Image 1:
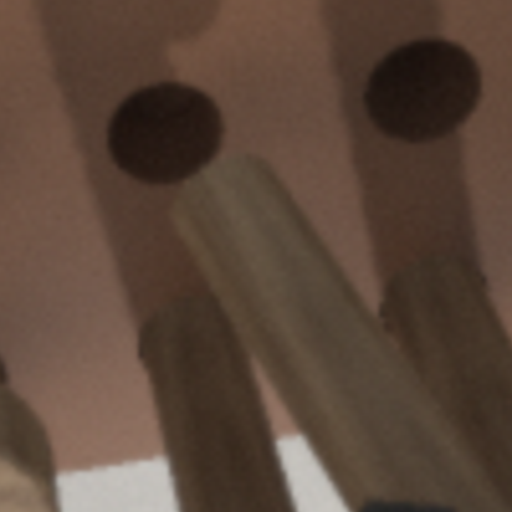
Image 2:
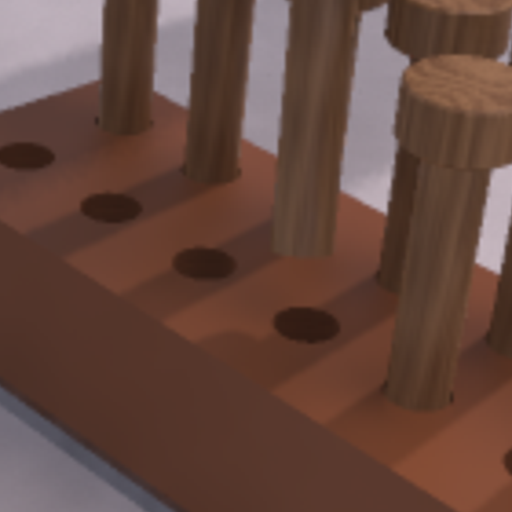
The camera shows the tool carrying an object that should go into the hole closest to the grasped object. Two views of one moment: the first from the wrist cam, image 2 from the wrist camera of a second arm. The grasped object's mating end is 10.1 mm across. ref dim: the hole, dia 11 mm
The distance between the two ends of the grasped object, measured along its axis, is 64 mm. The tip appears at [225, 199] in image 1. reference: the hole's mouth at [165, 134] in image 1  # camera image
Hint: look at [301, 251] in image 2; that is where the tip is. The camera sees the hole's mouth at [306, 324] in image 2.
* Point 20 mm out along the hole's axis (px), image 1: [199, 250]
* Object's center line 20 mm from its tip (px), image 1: [327, 357]
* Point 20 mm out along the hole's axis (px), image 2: [320, 214]
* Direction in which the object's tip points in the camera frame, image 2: [-0.06, 0.95, 0.32]
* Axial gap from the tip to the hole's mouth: 11.5 mm
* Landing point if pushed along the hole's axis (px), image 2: [294, 313]
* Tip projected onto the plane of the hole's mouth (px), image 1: [204, 135]
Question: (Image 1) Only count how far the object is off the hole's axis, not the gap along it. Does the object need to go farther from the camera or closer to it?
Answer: Closer to the camera, by 1.3 mm.
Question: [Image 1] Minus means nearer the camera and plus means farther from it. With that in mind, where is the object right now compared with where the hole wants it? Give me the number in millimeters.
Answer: +1.3 mm
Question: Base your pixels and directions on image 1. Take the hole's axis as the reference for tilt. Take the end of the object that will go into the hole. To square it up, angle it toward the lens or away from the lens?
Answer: Away from the lens
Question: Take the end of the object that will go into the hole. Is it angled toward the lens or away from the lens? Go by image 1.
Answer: Toward the lens
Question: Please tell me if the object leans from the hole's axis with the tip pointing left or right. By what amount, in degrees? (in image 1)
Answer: 11 degrees left
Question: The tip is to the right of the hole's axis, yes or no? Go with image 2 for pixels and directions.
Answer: No
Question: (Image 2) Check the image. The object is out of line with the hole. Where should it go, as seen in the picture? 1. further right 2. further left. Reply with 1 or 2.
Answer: 1
